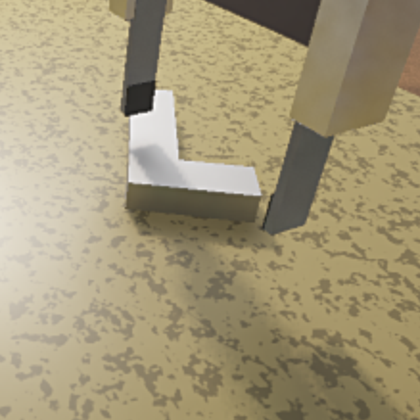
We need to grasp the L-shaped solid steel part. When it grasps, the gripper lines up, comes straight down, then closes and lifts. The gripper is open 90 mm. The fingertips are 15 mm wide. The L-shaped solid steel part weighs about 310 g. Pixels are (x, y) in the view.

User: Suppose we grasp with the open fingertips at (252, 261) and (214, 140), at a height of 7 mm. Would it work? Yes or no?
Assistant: Yes
